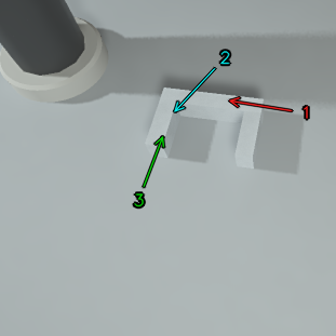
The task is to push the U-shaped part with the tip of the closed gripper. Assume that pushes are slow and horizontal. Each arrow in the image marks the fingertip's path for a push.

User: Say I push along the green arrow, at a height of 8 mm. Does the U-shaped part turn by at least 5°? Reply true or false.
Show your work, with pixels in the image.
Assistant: The push goes from [143, 186] to [162, 137].
In the image, it goes mostly up.
The center of mass is at [209, 120].
The push's line passes left of the center of mass.
Pushing up, left of the center of mass, turns it clockwise.
Answer: true
